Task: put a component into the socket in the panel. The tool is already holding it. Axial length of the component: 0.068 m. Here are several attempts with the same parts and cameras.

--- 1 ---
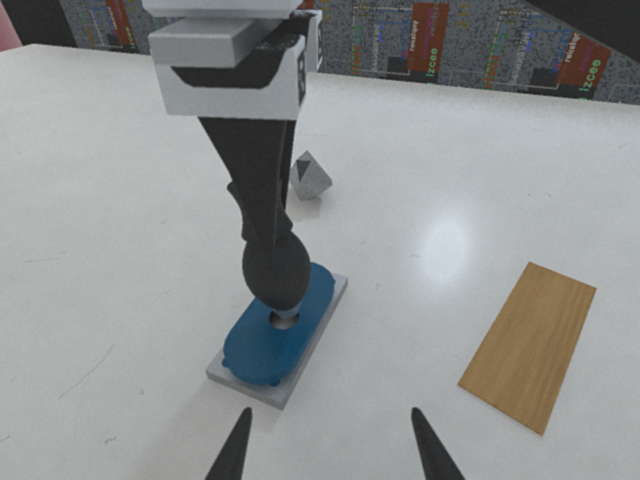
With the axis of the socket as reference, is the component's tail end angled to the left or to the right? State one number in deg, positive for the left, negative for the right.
5
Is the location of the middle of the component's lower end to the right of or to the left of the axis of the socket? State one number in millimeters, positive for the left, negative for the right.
-2.6

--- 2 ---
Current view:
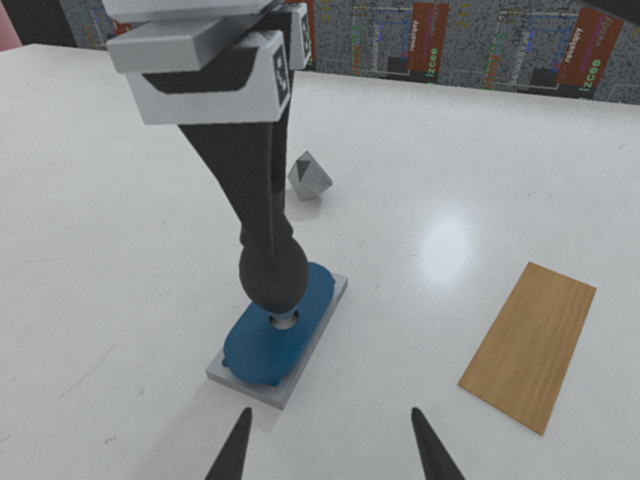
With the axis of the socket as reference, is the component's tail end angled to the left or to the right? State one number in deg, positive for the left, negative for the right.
3
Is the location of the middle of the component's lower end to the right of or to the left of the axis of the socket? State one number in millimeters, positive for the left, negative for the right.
-0.1

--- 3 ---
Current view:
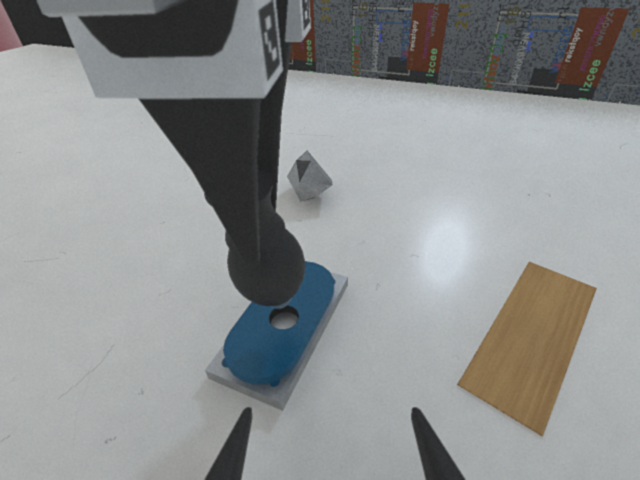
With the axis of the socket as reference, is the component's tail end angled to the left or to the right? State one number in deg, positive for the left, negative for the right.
6
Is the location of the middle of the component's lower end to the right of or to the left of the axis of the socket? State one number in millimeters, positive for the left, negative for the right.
0.8

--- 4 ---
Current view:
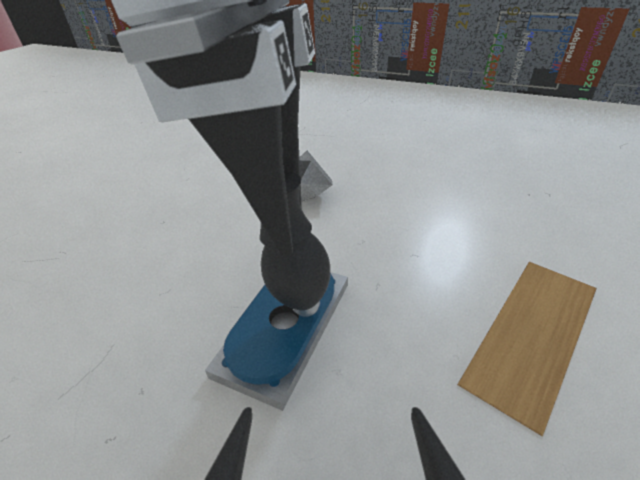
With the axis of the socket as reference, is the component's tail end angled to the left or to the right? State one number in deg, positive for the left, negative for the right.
8
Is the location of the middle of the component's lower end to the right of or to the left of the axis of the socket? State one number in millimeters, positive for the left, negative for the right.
-11.9

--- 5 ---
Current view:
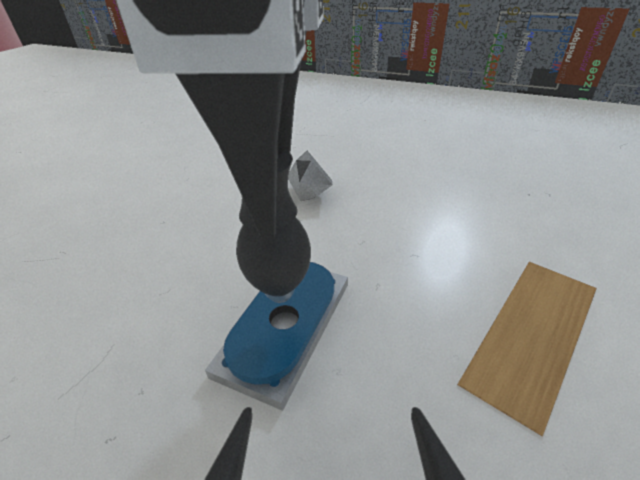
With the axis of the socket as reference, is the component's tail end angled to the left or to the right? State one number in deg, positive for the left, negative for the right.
0
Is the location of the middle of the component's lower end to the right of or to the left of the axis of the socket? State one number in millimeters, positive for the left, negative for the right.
0.0

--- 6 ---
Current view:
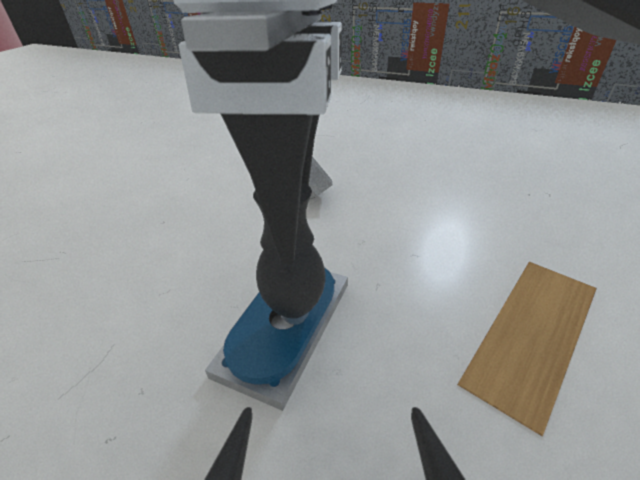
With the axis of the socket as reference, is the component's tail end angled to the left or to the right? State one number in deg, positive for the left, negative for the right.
-1
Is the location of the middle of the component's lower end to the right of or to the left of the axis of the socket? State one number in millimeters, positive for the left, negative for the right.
-5.5

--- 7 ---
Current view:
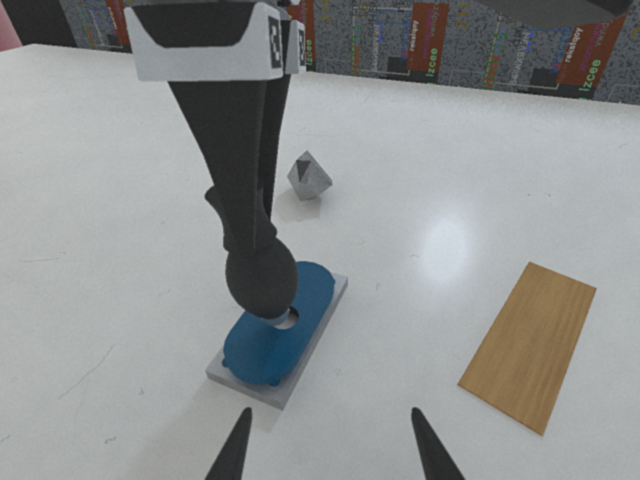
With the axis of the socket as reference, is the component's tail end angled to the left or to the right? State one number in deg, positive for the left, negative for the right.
6
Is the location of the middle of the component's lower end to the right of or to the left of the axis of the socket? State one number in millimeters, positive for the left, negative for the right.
3.5
